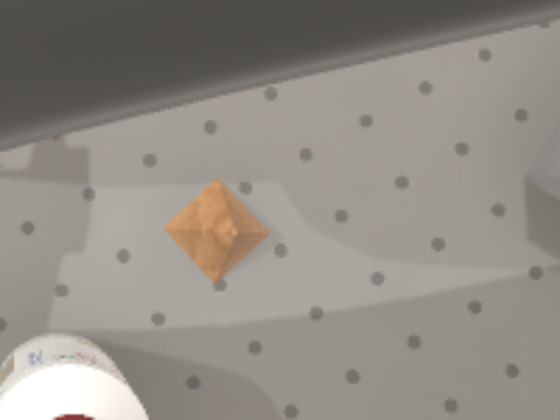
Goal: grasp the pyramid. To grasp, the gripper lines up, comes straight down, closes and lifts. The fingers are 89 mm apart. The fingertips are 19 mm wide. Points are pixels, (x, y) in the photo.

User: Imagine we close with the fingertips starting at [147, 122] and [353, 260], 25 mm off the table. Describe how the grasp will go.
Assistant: The fingers miss it, and close on air.
